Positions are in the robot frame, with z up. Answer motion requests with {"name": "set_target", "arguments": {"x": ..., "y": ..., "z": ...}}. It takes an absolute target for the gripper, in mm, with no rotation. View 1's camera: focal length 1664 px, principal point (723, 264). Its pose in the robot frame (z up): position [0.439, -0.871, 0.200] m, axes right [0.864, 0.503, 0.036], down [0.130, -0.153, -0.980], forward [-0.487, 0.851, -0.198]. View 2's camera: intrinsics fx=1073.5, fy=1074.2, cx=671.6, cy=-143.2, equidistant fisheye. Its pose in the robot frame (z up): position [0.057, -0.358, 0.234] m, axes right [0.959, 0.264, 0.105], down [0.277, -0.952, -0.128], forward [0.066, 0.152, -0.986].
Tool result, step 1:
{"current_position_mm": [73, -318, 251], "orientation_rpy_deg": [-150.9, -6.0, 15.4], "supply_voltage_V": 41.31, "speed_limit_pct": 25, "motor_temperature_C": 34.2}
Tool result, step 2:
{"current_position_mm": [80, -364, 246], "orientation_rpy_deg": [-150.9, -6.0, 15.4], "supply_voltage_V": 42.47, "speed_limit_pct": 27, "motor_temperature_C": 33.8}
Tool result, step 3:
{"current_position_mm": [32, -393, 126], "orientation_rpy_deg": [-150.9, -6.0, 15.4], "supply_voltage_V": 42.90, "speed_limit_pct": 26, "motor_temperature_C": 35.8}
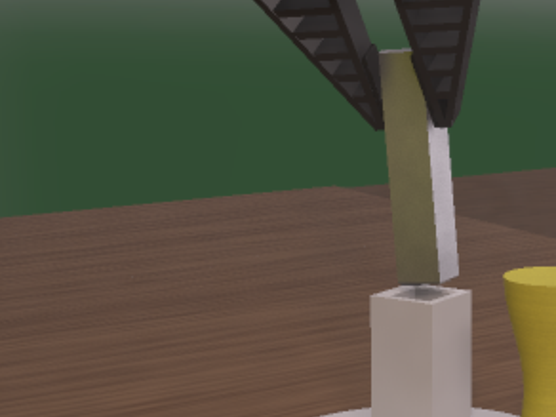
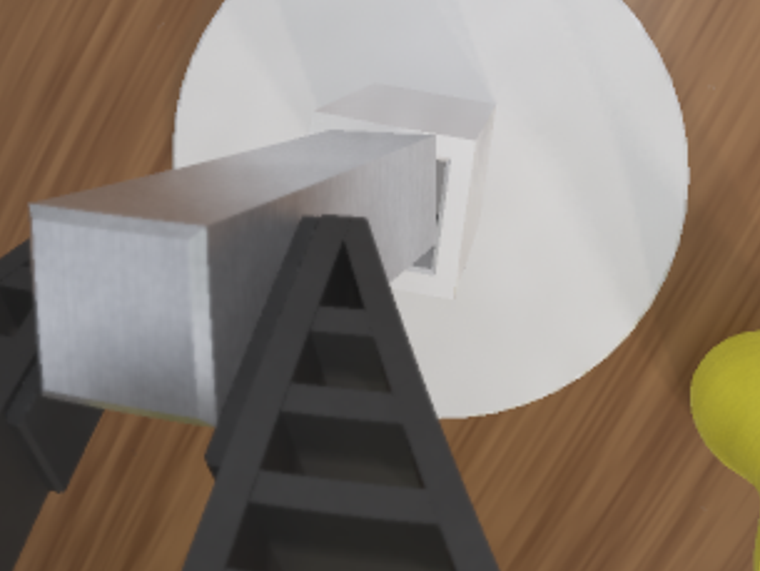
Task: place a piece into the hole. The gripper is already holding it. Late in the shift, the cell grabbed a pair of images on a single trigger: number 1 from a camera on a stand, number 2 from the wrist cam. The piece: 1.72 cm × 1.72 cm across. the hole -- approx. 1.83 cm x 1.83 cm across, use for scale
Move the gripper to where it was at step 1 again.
{"name": "set_target", "arguments": {"x": 73, "y": -318, "z": 251}}

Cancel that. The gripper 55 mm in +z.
{"name": "set_target", "arguments": {"x": 32, "y": -393, "z": 181}}
